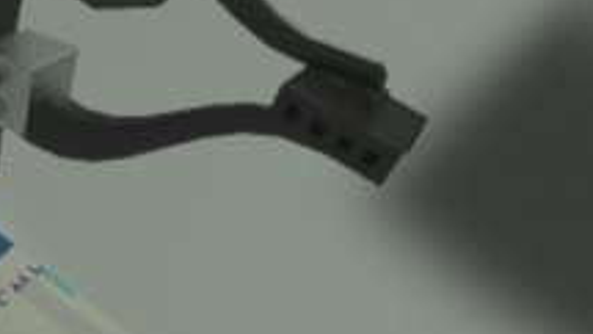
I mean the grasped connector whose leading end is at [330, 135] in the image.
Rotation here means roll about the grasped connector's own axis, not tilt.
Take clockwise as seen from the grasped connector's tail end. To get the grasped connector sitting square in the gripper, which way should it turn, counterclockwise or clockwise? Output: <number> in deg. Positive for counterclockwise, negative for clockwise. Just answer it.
-10
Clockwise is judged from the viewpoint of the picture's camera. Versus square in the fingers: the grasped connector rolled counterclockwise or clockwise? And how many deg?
10° clockwise
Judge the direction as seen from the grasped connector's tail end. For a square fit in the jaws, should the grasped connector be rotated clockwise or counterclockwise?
clockwise
